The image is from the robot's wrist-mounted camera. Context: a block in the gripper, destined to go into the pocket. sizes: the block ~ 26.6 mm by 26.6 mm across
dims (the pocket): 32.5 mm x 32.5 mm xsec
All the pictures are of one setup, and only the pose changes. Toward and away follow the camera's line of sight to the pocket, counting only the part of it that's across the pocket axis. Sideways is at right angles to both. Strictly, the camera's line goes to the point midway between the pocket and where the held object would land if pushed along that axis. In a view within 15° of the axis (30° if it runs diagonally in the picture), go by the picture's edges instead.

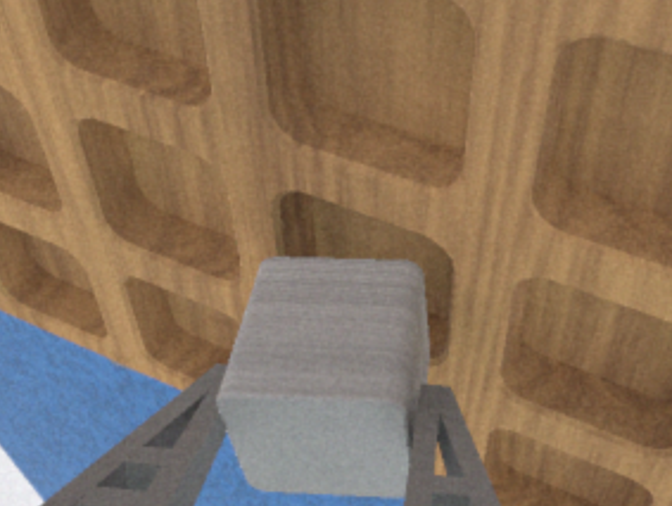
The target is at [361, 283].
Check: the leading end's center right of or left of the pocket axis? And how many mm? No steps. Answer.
Right, 1 mm

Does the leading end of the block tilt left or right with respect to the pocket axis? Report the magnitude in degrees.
Left, 18°
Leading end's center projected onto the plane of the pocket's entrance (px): [365, 285]

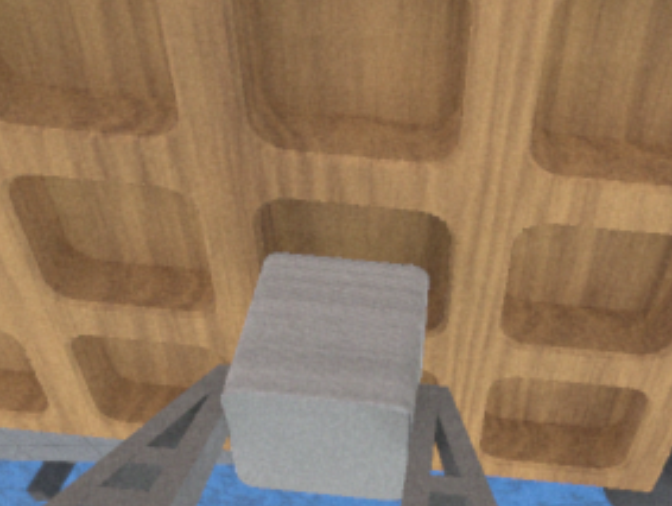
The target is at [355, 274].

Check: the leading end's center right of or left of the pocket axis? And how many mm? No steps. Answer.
0 mm

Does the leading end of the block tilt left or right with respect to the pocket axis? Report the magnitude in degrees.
0°
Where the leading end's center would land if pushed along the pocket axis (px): [355, 274]

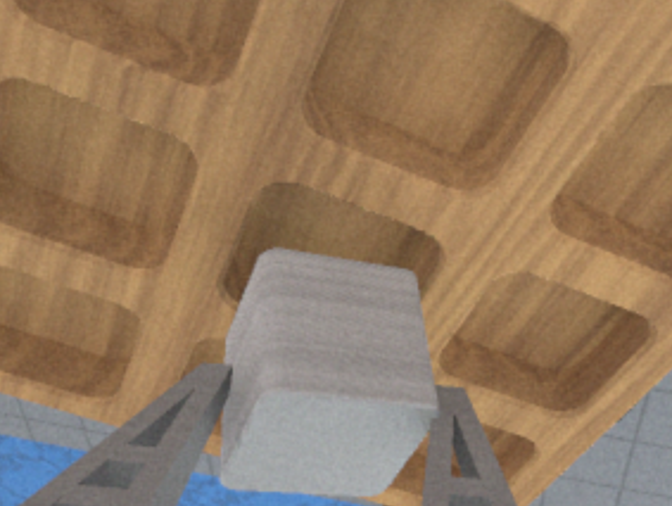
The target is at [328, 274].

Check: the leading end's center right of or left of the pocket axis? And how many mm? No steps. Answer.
0 mm

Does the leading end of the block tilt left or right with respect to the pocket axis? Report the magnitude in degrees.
Left, 13°
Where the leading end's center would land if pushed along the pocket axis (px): [326, 277]

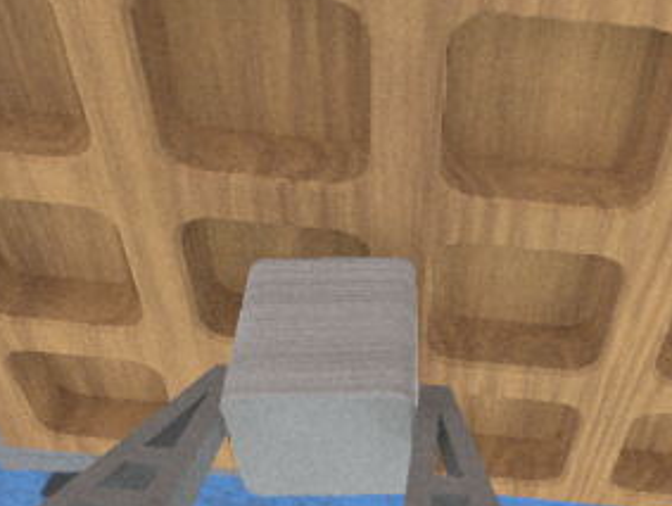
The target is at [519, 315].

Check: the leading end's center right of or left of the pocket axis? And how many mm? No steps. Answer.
Left, 31 mm

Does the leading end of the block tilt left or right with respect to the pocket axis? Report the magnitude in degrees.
Left, 5°
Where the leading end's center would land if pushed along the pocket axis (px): [344, 285]

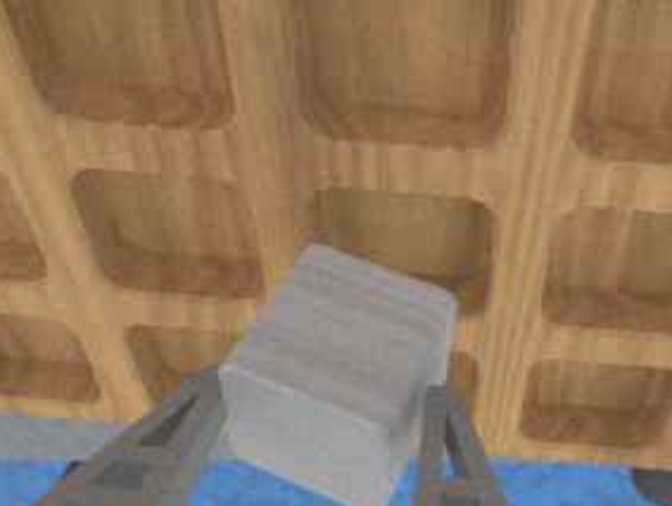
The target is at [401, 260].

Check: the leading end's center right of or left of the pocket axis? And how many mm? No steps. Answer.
Left, 2 mm

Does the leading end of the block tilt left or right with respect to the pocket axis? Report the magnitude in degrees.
Right, 17°
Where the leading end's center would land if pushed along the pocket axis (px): [389, 252]

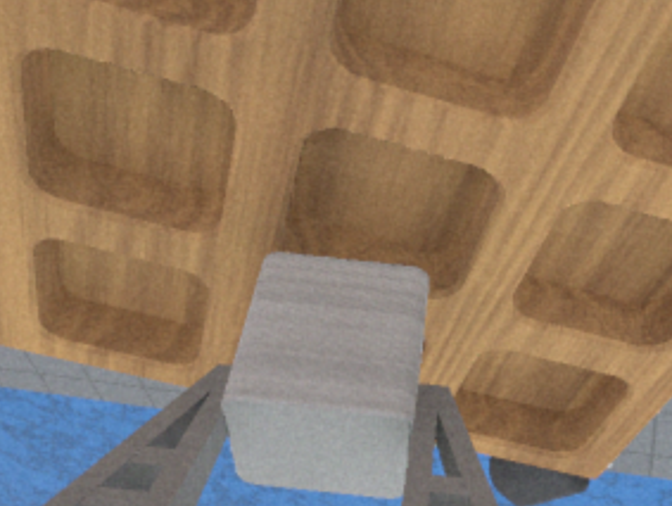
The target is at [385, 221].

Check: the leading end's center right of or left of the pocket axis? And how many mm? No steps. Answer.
Left, 3 mm

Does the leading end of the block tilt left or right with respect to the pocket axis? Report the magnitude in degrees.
0°
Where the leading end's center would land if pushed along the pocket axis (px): [356, 264]

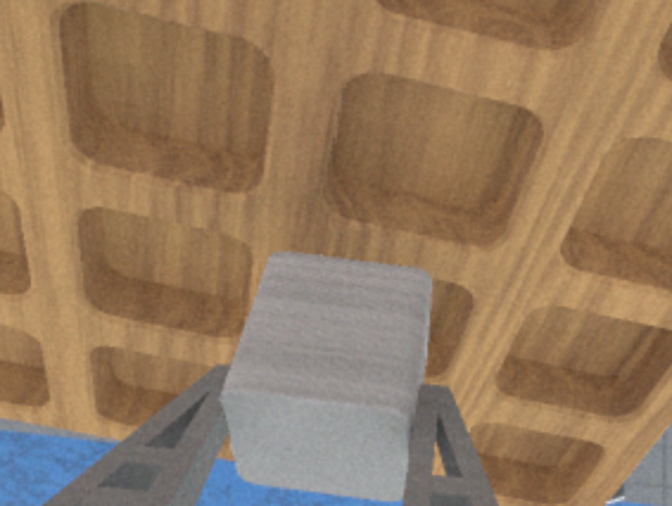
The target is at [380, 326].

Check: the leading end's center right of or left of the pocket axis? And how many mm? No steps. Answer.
Left, 6 mm

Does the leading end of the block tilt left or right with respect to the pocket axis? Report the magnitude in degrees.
Right, 2°
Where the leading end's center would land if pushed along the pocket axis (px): [363, 250]

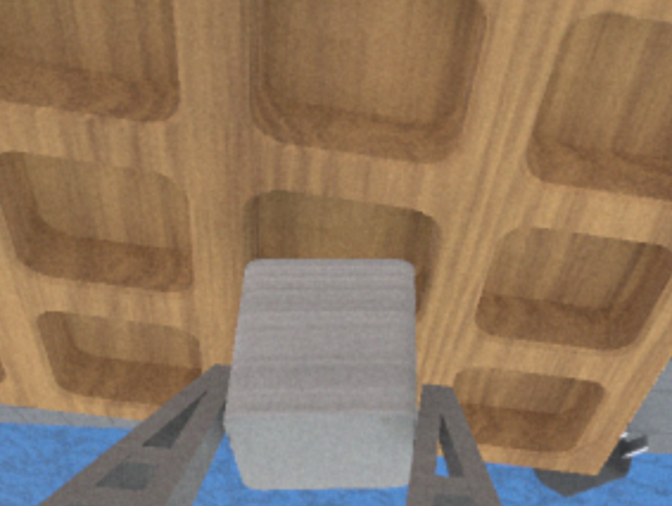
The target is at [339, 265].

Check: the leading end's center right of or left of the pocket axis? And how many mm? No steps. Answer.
0 mm

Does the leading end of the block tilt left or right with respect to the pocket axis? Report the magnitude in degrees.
Left, 6°
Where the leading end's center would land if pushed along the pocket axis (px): [342, 253]
